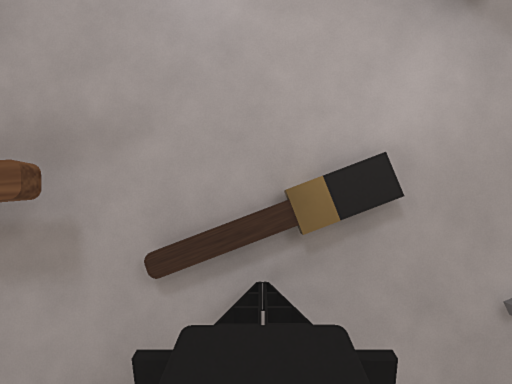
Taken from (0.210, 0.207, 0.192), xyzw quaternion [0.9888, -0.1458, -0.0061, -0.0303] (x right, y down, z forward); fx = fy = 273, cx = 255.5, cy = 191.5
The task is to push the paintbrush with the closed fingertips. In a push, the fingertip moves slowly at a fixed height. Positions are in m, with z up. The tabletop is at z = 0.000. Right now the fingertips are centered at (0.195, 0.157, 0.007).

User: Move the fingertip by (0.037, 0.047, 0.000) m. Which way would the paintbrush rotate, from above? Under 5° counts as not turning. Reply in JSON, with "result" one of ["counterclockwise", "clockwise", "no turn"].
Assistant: {"result": "no turn"}

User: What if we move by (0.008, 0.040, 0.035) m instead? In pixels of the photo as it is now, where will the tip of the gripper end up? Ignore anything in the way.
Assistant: (255, 229)
